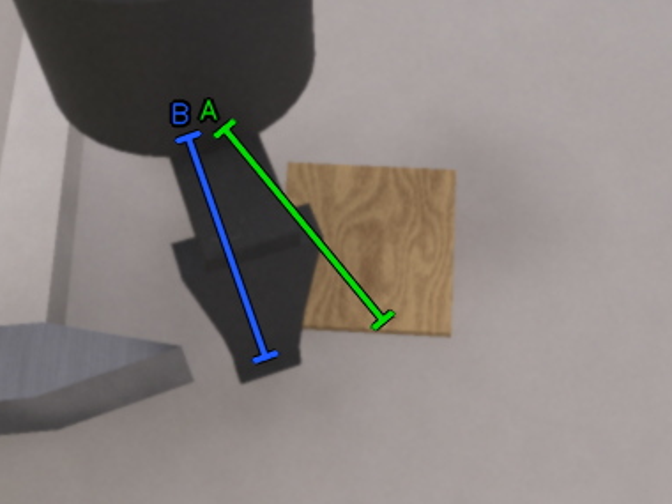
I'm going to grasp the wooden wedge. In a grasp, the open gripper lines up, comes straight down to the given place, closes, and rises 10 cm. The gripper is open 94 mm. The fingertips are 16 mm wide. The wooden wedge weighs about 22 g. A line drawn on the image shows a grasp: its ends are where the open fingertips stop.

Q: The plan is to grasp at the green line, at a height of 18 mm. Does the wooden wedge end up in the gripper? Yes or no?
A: No
